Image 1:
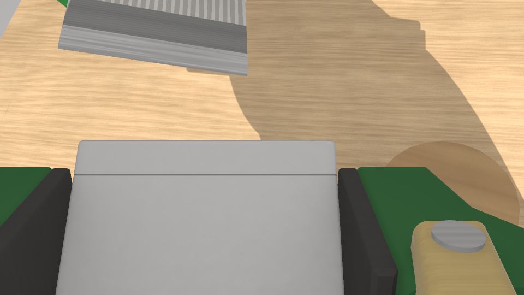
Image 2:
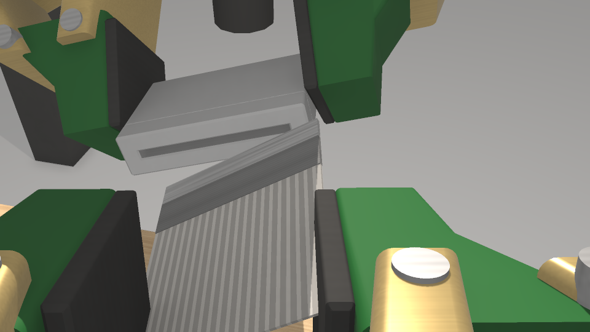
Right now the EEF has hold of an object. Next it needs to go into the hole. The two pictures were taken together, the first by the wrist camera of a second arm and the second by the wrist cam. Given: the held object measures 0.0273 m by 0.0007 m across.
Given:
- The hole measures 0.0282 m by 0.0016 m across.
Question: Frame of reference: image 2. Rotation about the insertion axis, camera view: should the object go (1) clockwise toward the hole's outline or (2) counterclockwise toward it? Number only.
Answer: 1

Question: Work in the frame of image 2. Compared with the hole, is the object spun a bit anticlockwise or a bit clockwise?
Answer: anticlockwise
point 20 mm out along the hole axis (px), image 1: (214, 33)
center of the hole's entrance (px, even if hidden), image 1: (209, 150)
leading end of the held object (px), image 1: (157, 61)
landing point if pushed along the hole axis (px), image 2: (250, 117)

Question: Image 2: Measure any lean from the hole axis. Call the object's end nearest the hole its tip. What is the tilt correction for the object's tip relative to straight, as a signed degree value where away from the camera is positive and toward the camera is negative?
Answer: +6°

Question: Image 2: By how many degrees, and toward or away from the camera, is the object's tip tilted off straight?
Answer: 6 degrees, toward the camera.
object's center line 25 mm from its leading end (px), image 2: (225, 289)
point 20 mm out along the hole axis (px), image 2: (187, 210)
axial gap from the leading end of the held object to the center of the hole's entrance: 13 mm
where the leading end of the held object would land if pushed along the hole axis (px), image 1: (149, 140)
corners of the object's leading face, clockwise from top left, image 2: (168, 185), (314, 119), (316, 122), (171, 188)
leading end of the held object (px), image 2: (239, 155)

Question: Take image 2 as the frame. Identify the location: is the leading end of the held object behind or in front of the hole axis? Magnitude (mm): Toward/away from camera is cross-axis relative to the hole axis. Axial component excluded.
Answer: in front, 7 mm

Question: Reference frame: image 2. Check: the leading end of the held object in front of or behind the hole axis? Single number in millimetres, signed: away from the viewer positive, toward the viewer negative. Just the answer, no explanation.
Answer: -7

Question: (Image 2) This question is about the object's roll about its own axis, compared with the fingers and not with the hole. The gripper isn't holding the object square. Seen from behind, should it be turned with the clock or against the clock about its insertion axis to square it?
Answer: It should be turned with the clock.

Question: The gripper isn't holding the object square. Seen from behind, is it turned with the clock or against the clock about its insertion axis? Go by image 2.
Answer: It's turned against the clock.
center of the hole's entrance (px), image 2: (213, 142)
